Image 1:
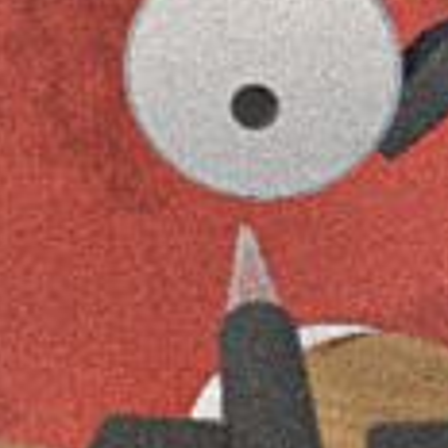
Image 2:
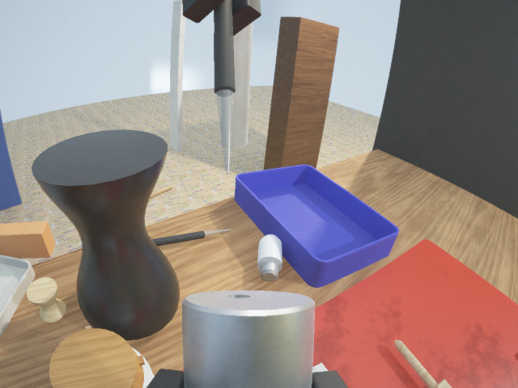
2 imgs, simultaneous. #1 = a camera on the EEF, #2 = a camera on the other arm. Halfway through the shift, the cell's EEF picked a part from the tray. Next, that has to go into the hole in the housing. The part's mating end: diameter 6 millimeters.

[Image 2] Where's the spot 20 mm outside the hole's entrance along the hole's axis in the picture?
(239, 229)
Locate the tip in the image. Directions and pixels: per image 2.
(227, 173)
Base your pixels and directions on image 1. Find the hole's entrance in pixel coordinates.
(254, 107)
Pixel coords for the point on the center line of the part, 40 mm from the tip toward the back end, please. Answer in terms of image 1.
(264, 386)
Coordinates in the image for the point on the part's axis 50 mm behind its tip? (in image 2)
(223, 44)
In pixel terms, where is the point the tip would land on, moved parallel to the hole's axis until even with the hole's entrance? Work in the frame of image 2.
(225, 294)
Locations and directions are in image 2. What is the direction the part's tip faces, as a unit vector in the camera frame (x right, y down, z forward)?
[0.06, 0.99, -0.12]
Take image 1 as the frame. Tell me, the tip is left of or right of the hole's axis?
Right
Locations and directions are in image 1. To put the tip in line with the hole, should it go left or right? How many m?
Left, 0.002 m
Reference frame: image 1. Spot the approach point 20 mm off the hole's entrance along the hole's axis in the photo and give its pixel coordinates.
(246, 146)
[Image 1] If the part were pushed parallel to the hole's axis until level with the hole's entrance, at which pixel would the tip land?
(261, 141)
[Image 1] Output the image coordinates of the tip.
(245, 231)
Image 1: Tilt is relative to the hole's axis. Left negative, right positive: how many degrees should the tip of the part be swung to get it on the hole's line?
6°
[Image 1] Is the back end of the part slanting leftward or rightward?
It slants rightward.
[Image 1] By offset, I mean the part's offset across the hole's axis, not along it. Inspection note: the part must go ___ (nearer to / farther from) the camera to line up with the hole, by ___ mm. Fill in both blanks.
Nearer to, 5 mm
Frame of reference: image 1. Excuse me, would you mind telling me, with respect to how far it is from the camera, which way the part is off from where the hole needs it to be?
Too far from the camera
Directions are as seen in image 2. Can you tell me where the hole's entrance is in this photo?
(238, 296)
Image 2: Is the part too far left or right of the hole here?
left
